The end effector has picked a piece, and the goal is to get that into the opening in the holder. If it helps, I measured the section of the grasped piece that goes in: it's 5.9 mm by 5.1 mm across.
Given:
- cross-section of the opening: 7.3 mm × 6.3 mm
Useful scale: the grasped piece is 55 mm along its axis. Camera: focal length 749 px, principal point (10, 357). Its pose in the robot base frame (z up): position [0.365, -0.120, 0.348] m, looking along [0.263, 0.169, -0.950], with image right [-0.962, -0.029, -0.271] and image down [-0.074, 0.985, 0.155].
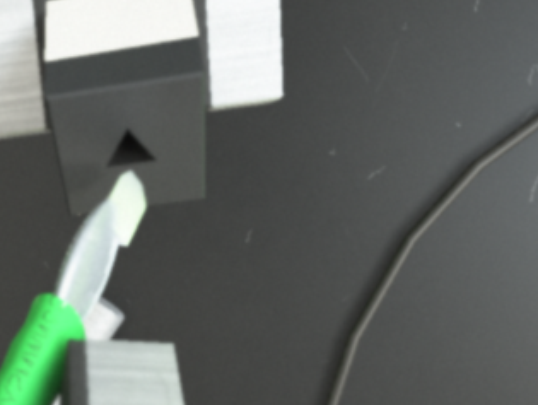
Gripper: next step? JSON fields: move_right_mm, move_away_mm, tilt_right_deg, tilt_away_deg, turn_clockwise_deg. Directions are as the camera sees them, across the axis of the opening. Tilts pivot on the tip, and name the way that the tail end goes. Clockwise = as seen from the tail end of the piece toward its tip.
{"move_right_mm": 0.0, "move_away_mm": -1.3, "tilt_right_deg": 23, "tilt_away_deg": -1, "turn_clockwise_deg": 0}

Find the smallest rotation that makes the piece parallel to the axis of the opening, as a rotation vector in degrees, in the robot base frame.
[1, -16, 16]

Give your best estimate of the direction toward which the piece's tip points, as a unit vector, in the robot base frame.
[-0.22, -0.71, -0.67]

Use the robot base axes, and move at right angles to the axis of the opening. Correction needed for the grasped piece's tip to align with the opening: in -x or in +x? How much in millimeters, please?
0 mm
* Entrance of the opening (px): (129, 152)
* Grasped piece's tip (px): (131, 179)
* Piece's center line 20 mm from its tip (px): (77, 287)
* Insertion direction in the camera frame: [0.04, -0.81, 0.58]
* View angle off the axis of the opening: 39.5°
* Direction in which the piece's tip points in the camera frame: [0.42, -0.79, 0.45]
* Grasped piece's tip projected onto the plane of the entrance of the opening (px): (130, 159)
